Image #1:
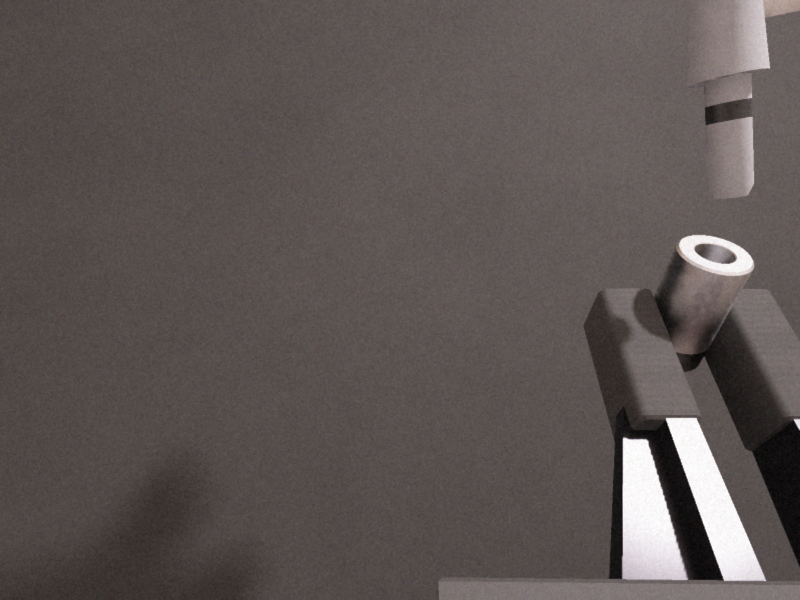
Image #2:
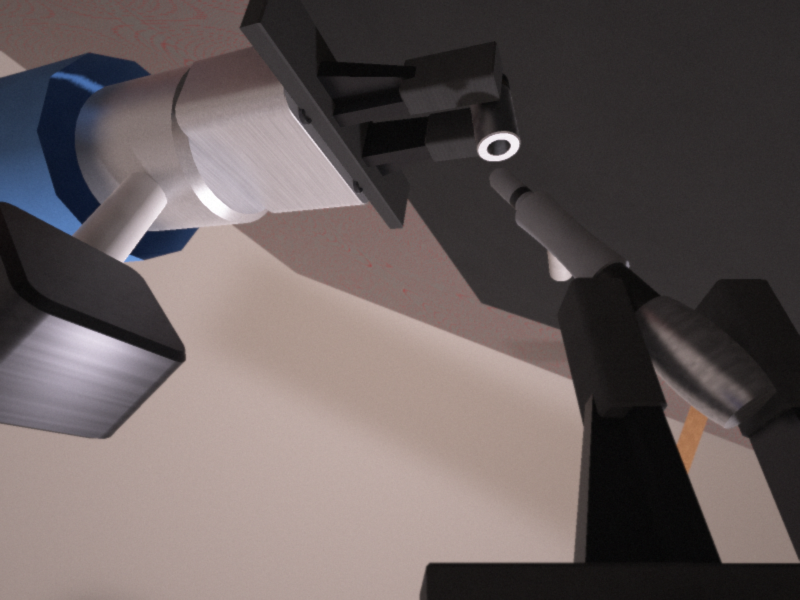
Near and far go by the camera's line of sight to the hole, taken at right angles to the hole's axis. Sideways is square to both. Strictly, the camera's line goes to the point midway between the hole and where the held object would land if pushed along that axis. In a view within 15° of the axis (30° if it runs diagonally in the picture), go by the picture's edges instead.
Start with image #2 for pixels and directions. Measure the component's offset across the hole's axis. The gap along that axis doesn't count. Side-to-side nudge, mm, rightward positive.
1.7 mm
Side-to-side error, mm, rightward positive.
-1.7 mm
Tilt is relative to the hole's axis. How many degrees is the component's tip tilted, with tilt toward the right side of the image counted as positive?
-25°
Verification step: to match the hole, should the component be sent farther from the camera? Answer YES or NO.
YES
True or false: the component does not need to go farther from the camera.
False
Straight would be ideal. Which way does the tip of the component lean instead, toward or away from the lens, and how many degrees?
Away from the lens, 15°
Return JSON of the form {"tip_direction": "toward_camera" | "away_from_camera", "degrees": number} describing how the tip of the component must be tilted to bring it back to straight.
{"tip_direction": "toward_camera", "degrees": 15}
